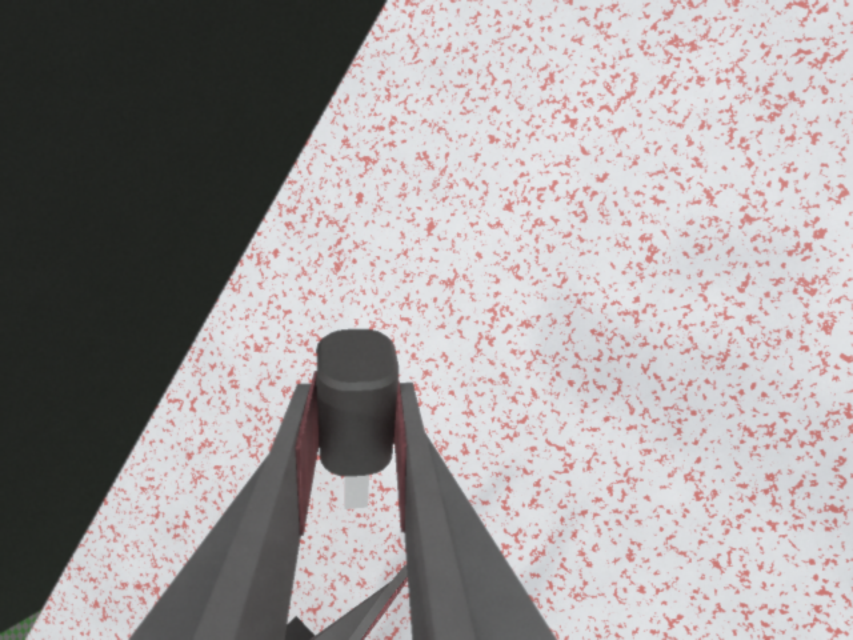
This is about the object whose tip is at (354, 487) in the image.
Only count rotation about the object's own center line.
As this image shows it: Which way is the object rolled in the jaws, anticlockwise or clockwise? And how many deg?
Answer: anticlockwise, 5.2°
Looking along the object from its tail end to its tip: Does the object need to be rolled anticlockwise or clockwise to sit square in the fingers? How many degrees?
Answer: clockwise, 5.2°
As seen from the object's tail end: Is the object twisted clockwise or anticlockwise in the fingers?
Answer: anticlockwise
